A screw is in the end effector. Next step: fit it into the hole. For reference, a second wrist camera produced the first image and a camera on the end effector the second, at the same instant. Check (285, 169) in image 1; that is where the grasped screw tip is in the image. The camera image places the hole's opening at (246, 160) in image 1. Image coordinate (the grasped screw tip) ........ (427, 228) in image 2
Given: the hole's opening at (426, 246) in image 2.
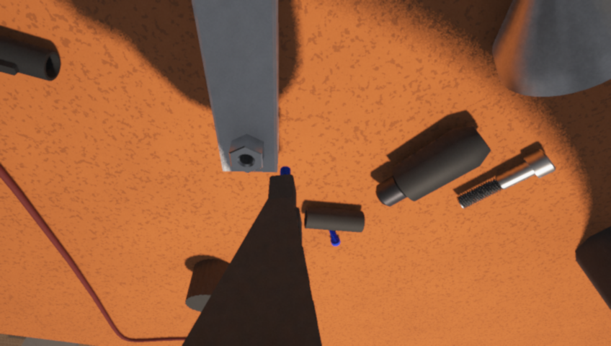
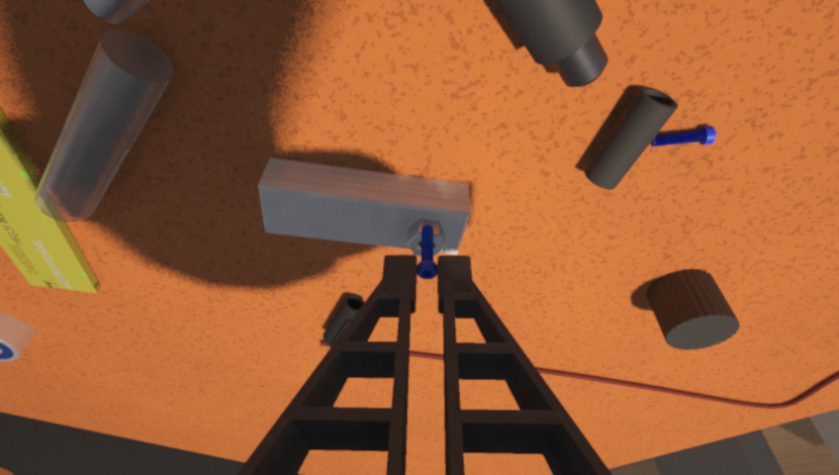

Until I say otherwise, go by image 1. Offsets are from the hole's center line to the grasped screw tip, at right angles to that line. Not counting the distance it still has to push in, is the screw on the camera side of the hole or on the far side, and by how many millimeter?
On the camera side, 3.6 mm.
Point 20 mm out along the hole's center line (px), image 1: (239, 200)
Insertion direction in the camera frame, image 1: [-0.03, -0.71, 0.71]
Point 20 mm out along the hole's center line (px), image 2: (425, 290)
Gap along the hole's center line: 6.4 mm
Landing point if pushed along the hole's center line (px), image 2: (427, 215)
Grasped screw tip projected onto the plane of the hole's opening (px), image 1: (285, 157)
